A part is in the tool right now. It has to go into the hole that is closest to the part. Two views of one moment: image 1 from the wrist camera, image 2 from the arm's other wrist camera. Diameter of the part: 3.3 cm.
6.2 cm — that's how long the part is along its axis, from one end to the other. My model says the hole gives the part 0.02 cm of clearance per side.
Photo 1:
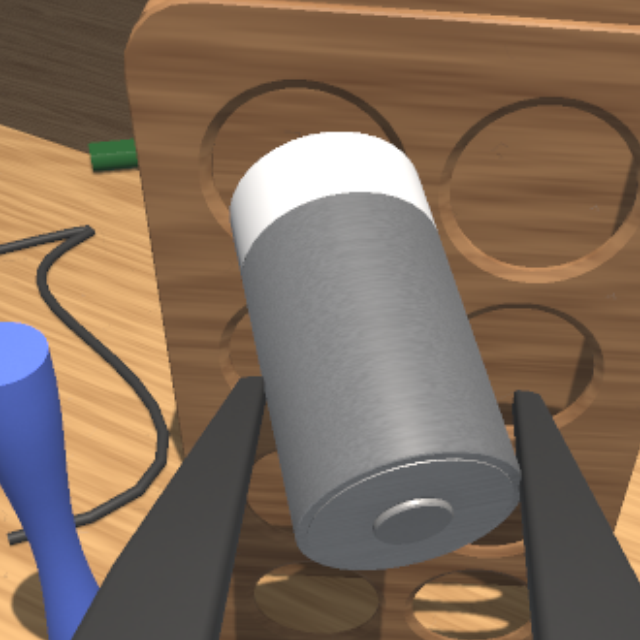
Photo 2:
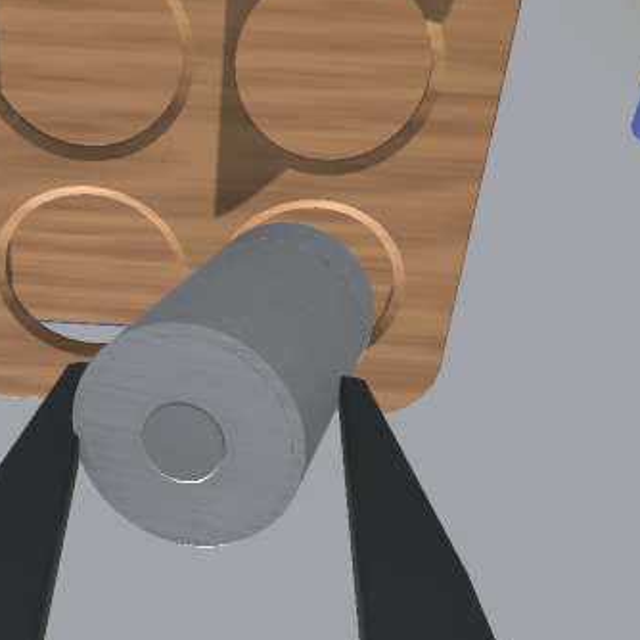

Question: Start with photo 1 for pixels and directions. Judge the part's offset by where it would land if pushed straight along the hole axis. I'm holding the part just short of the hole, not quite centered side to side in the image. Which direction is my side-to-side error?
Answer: Rightward.

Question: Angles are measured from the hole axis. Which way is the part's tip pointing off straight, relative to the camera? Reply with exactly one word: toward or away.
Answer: toward

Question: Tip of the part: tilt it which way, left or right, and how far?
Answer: 18° to the right
